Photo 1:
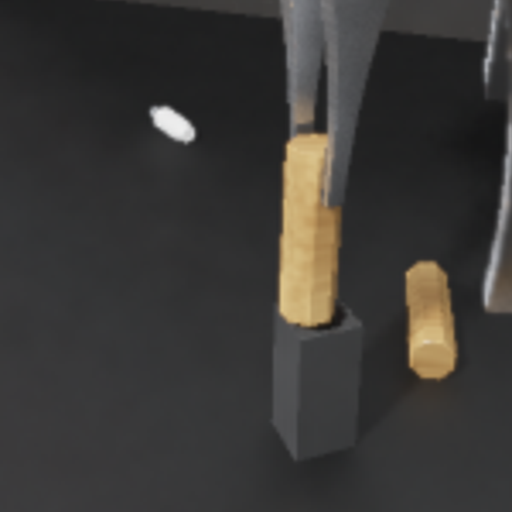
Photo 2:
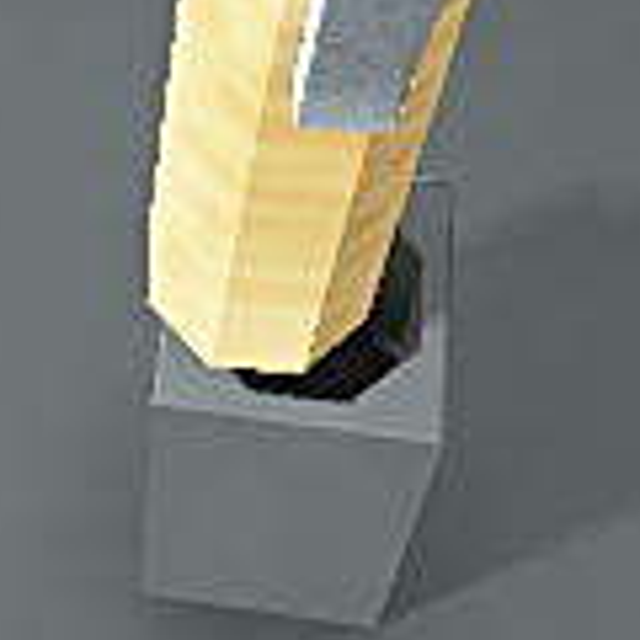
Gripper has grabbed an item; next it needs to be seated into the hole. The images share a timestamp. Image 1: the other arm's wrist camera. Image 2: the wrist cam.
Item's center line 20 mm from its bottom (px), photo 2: [288, 130]
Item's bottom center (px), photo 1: [306, 312]
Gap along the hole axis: 1.5 mm
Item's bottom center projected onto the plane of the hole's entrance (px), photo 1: [306, 316]
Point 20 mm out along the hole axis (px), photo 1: [320, 256]
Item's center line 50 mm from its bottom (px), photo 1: [315, 156]
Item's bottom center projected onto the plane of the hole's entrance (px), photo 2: [255, 280]
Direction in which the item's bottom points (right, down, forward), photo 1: [-0.06, 0.93, 0.36]
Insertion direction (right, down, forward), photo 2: [0.04, 0.57, 0.82]
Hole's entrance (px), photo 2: [308, 288]
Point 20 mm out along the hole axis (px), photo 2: [333, 159]
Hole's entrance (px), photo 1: [318, 314]
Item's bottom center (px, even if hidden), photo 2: [256, 271]
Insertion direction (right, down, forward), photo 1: [-0.05, 0.91, 0.41]
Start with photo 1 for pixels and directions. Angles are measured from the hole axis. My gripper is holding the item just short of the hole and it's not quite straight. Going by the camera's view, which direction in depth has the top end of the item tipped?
Away from the camera
